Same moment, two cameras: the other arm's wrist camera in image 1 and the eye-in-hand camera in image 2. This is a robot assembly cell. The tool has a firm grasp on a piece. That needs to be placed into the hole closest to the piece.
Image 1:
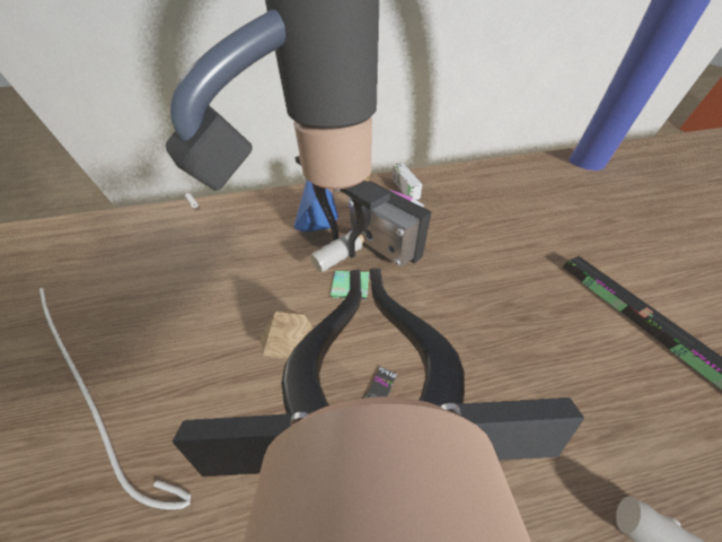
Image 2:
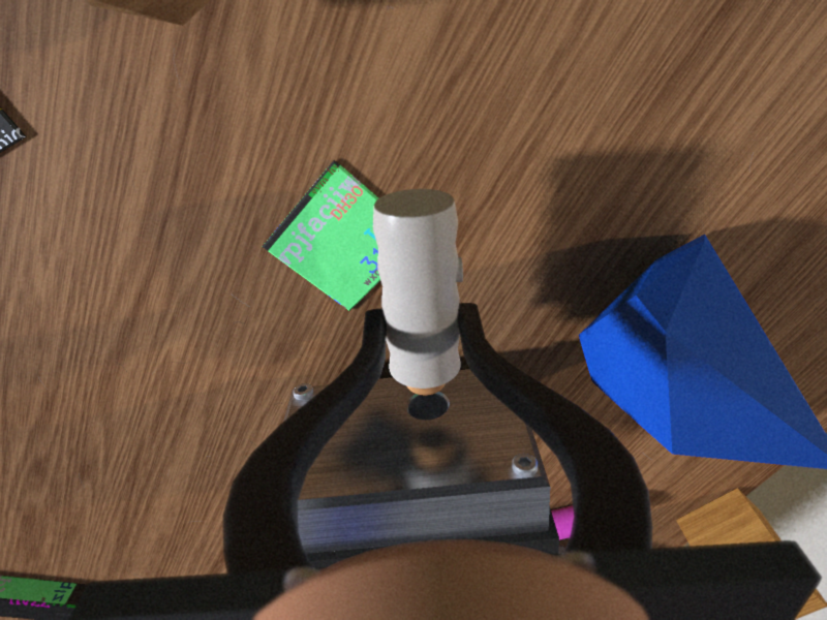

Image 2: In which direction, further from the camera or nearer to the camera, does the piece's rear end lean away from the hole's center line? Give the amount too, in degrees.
nearer, 1°

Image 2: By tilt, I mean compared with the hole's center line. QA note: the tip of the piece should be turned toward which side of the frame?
Right

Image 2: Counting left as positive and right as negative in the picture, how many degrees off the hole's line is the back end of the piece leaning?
-3°

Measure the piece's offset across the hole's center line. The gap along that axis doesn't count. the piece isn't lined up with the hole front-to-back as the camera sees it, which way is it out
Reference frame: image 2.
forward, toward the camera

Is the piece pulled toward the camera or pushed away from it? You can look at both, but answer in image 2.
pulled
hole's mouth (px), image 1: [368, 234]
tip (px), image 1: [359, 237]
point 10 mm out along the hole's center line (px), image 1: [361, 239]
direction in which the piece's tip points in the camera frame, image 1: [0.75, -0.50, 0.44]
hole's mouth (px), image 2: [427, 404]
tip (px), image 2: [426, 381]
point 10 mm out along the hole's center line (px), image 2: [424, 380]
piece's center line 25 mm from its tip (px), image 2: [421, 313]
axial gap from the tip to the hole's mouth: 12.1 mm
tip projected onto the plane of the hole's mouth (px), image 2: [429, 411]
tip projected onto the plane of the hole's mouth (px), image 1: [367, 232]

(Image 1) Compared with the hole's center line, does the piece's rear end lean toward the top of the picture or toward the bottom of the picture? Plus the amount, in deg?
up, 3°

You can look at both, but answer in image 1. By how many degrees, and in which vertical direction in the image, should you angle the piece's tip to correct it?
3° up
